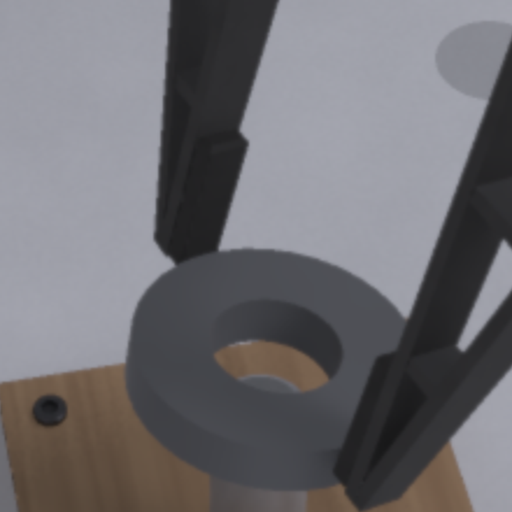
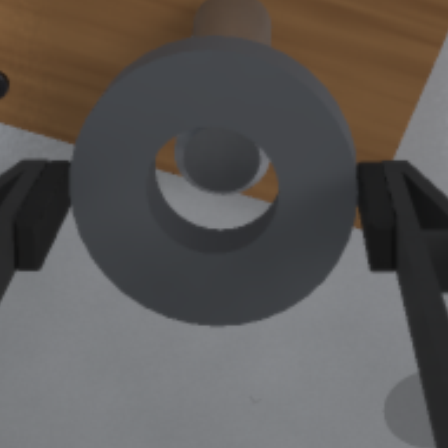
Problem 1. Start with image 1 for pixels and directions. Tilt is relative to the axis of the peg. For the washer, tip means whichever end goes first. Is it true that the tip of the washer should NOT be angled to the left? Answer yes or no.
yes
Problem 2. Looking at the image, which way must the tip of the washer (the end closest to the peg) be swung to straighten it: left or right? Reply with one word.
right
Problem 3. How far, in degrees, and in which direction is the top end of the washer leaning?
8° to the right
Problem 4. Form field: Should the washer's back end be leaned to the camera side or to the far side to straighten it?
The back end should be leaned 9° to the camera side.
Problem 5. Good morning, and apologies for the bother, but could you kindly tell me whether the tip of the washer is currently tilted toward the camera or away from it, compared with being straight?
Toward
